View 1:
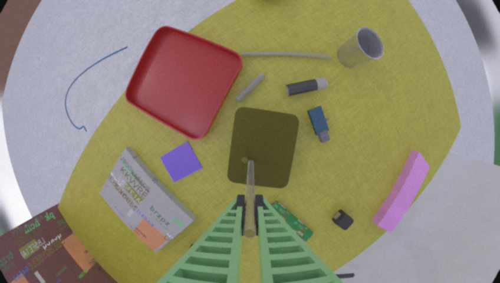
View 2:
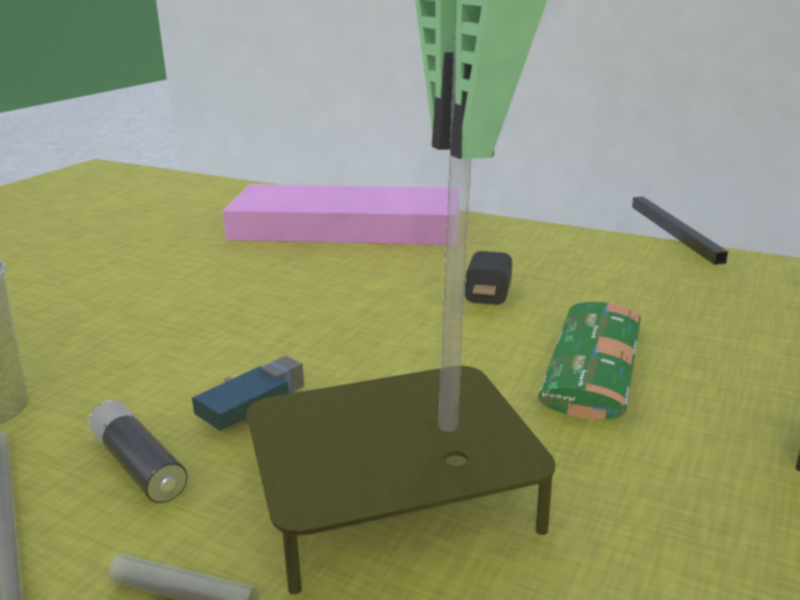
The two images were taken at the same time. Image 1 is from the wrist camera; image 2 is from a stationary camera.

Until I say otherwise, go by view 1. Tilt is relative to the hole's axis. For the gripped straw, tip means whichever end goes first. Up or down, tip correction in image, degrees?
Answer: Down 2°
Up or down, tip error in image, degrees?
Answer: Up 2°
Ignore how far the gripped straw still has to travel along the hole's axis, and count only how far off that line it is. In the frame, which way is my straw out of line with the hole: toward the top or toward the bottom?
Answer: bottom
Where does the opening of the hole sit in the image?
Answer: (244,160)
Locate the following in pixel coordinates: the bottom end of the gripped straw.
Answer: (250,162)
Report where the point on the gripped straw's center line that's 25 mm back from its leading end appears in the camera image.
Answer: (250,168)
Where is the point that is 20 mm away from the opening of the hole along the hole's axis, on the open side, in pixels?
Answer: (244,163)
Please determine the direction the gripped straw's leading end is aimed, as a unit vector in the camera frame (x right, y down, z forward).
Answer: [0.01, -0.16, 0.99]
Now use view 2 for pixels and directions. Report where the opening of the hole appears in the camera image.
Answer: (456,458)
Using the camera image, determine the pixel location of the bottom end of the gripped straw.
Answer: (447,426)
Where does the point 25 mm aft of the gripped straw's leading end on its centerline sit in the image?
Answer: (450,369)
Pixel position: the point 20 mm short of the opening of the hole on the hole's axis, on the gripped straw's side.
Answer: (456,414)
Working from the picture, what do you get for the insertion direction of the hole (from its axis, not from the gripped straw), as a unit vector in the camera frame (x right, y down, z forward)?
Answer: [0.01, 0.91, 0.41]
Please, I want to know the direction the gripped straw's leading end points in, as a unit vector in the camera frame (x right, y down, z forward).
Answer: [-0.02, 0.91, 0.41]
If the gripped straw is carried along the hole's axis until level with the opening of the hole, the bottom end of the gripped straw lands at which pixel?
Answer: (447,445)
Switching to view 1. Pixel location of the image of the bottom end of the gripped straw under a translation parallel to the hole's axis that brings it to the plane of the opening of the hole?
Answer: (250,161)
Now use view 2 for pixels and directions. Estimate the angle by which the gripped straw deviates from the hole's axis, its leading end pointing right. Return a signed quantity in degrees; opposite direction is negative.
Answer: -2
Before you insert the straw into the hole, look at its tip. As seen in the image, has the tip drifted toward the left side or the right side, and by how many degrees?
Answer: The left side, 2 degrees
